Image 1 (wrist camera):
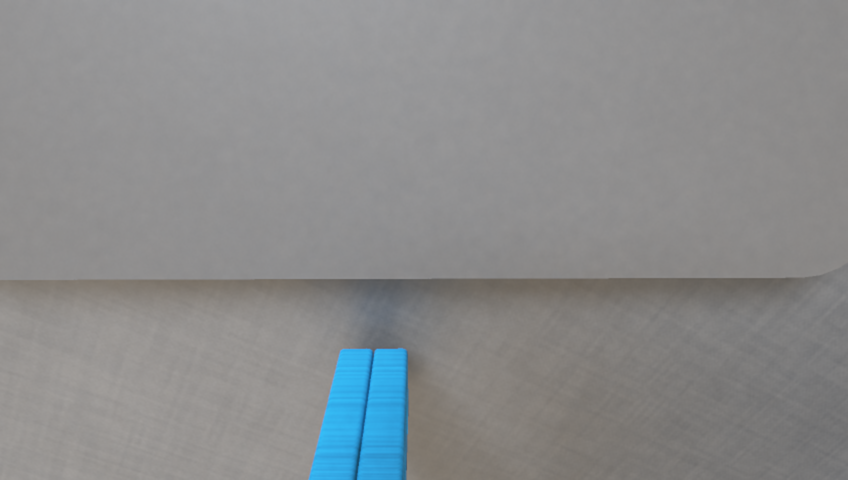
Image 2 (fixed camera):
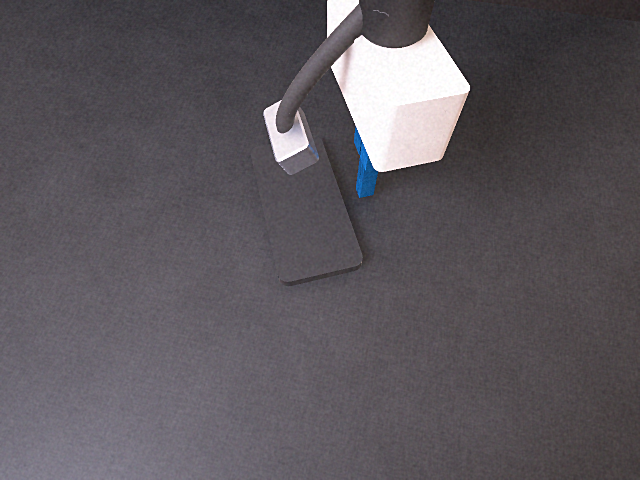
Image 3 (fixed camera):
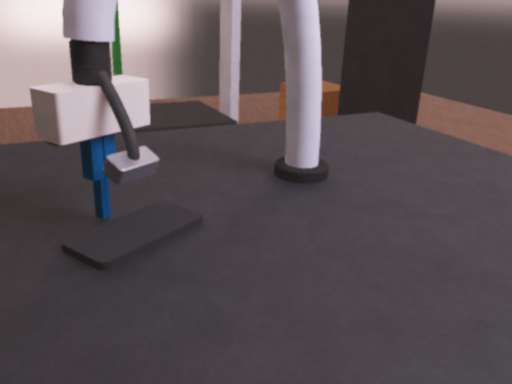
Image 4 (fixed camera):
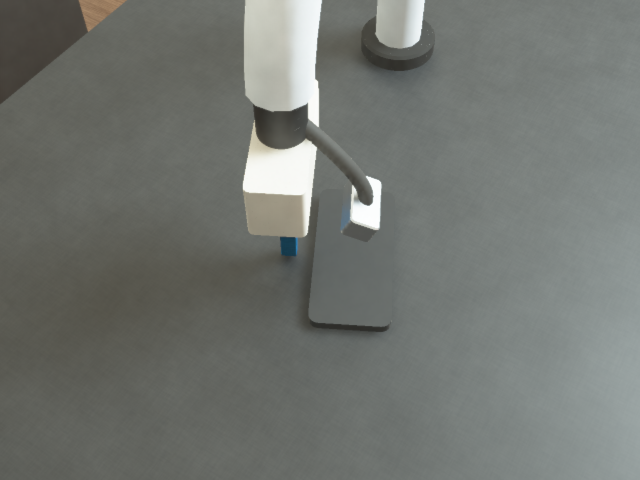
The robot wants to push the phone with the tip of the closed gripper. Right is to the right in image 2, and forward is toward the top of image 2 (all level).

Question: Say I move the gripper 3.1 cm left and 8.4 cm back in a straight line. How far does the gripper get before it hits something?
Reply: About 3.1 cm
